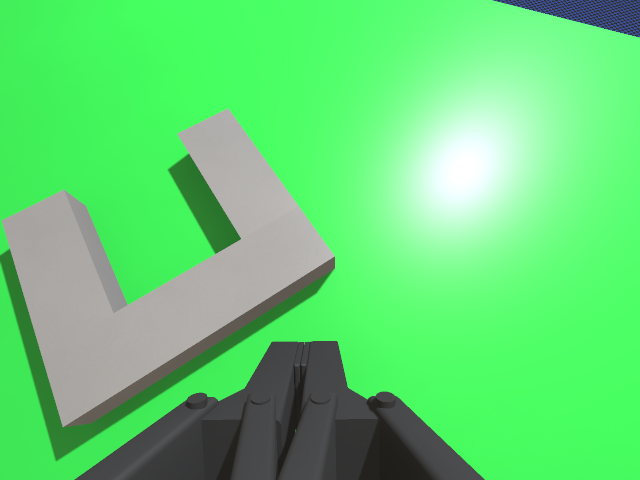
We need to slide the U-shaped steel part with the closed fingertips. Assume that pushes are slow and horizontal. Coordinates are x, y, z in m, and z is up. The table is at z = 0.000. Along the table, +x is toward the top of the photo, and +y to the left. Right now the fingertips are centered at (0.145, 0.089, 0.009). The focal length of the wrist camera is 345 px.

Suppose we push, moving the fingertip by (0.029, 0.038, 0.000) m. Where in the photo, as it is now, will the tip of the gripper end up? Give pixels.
(211, 290)

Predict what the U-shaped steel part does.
It slides along with almost no turn.

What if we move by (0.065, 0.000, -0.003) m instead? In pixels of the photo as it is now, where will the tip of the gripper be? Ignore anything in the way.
(308, 212)

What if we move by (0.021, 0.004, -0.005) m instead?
(297, 315)
